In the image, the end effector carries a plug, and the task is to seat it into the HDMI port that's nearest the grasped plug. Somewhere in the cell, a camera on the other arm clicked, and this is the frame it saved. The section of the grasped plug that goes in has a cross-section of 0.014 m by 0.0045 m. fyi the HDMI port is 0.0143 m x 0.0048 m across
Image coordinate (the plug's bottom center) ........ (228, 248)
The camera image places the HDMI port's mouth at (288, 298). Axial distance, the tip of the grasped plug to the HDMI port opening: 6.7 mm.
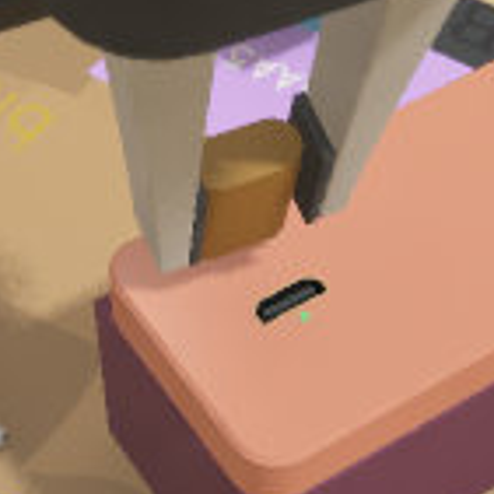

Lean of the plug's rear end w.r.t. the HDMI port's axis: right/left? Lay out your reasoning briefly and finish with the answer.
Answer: Bottom at (228, 248)
30 mm back along its center line: (241, 170)
If it were straight, that would be at (229, 135)
The difference has a component of 14.1 px right
At about 6.06 px/mm, that's 14.1 / 6.06 = 2.3 mm
Its rear end leans asin(2.3 / 30) = 4° that way, so its bottom points left
Answer: Right

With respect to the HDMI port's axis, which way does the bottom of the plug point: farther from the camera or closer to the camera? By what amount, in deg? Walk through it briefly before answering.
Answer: Bottom at (228, 248)
30 mm back along its center line: (241, 170)
If it were straight, that would be at (229, 135)
The difference has a component of 30.9 px closer to the camera
At about 4.5 px/mm, that's 30.9 / 4.5 = 6.9 mm
Its rear end leans asin(6.9 / 30) = 13° that way, so its bottom points farther from the camera
Answer: 13 deg farther

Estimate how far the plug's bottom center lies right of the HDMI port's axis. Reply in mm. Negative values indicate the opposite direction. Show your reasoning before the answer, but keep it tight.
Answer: Bottom at (228, 248), HDMI port at (288, 298)
Gap along the axis ≈ 6.7 mm
Pushed straight in, it lands at (227, 271)
Its miss has a component of 62.4 px left
Scale that way ≈ 5.37 px/mm
Offset = 62.4 / 5.37 = 11.6 mm
Answer: -11.6

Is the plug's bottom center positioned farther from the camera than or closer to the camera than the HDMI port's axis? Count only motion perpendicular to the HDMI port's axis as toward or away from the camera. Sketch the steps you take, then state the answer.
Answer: Bottom at (228, 248), HDMI port at (288, 298)
Gap along the axis ≈ 6.7 mm
Pushed straight in, it lands at (227, 271)
Its miss has a component of 24.7 px farther from the camera
Scale that way ≈ 4.27 px/mm
Offset = 24.7 / 4.27 = 5.8 mm
Answer: Farther

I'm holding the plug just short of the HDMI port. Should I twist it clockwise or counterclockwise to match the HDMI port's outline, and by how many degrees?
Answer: Counterclockwise, 10 degrees.

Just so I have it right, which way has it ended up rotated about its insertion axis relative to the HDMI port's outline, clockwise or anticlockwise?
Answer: Clockwise

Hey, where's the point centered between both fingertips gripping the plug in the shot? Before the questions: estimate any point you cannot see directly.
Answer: (239, 214)

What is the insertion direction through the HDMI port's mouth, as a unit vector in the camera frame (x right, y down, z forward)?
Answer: [0.02, 0.57, 0.82]

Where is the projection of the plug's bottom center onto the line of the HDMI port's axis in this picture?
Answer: (290, 276)
